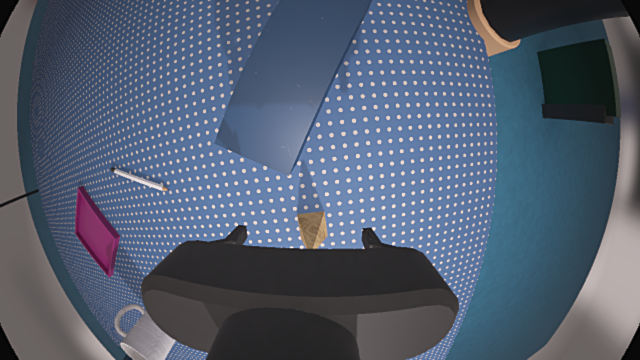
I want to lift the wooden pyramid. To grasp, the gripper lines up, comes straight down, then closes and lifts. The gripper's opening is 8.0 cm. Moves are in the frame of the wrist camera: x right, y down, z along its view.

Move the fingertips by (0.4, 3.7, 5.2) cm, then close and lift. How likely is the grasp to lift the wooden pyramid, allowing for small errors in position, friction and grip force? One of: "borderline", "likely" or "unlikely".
unlikely

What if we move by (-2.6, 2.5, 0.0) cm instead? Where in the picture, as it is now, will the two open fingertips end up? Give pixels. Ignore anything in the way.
(217, 261) and (323, 268)

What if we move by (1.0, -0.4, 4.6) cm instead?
(273, 215) and (362, 216)
